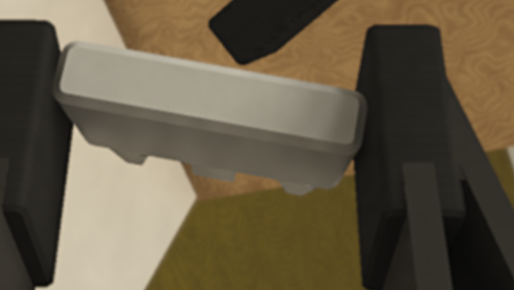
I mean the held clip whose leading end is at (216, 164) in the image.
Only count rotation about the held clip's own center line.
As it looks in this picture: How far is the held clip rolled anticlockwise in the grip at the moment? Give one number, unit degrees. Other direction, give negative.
-10
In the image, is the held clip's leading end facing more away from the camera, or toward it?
away
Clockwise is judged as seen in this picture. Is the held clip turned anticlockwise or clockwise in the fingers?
clockwise
